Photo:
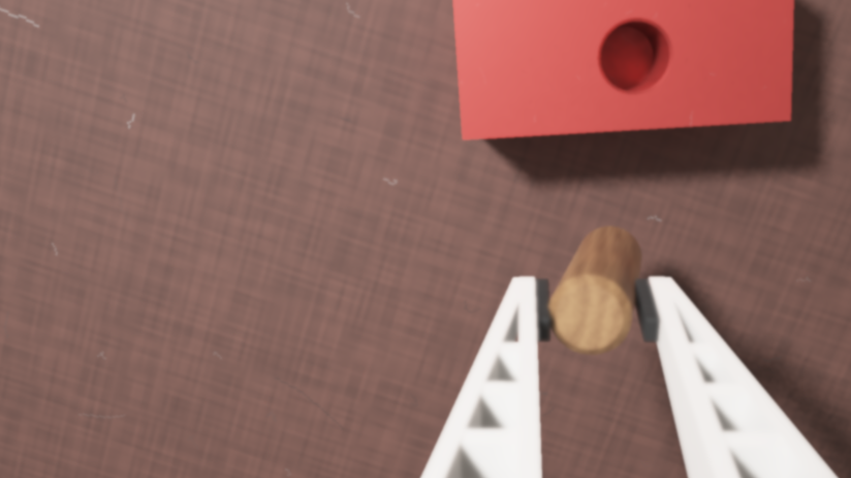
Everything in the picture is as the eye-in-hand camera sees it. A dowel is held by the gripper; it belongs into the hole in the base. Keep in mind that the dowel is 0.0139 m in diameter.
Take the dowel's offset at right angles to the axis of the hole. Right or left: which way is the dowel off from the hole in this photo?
It's off to the left.

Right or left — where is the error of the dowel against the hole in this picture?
Left

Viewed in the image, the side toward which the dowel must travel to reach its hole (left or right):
Right

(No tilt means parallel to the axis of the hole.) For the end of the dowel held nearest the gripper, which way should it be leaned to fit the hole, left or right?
right

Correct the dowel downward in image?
No

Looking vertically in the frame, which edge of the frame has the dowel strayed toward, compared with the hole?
The bottom edge

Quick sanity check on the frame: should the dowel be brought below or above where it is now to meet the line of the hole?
Above
